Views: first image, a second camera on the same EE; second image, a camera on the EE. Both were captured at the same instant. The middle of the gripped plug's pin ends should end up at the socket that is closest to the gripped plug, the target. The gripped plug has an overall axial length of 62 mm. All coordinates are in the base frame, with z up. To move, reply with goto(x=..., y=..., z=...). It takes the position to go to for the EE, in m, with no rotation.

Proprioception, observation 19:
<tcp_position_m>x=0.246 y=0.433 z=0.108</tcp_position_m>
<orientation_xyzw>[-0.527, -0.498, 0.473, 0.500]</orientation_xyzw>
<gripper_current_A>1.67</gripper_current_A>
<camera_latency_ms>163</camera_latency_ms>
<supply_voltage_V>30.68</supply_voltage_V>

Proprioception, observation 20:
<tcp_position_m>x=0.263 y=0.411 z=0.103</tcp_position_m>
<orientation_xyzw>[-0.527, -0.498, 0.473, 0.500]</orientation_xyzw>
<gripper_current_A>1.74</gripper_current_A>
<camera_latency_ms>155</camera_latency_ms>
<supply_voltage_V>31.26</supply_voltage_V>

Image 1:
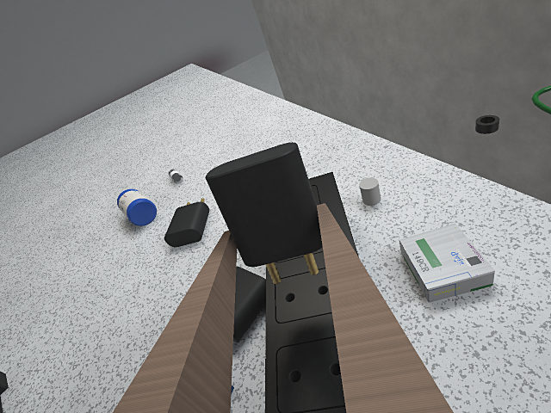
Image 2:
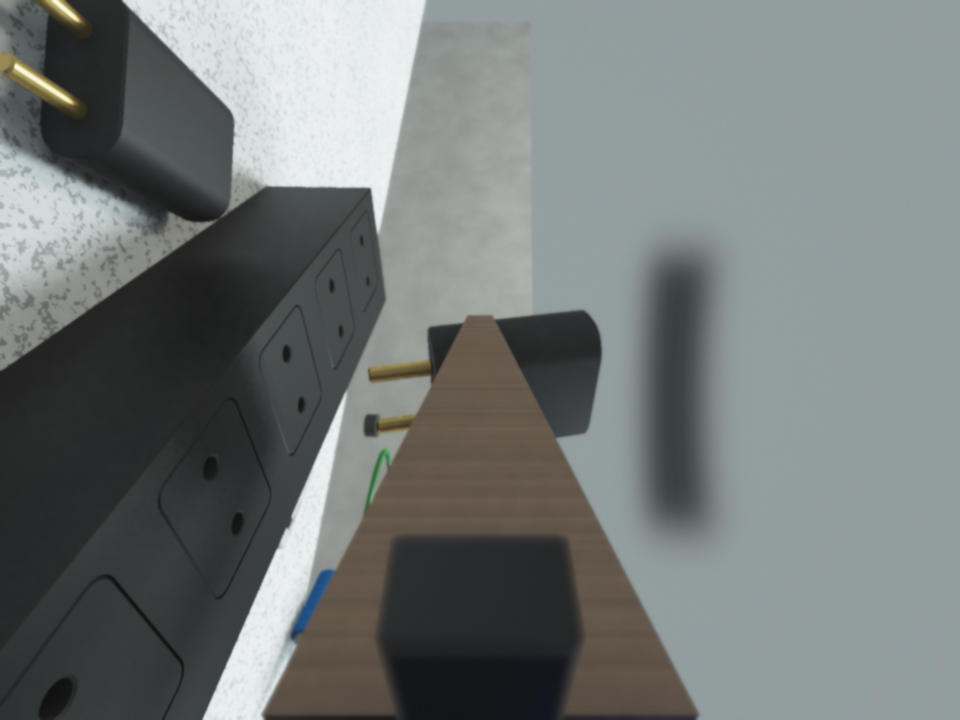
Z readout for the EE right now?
0.103

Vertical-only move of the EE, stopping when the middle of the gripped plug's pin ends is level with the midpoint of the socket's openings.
goto(x=0.263, y=0.411, z=0.078)

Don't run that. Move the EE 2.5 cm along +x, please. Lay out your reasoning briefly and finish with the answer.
Now at x=0.263 y=0.411 z=0.103
Move by x=0.025 y=0.000 z=0.000
x: 0.263 + 0.025 = 0.288
y: 0.411 + 0.000 = 0.411
z: 0.103 + 0.000 = 0.103
Answer: goto(x=0.288, y=0.411, z=0.103)

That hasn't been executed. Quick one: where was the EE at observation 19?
x=0.246 y=0.433 z=0.108
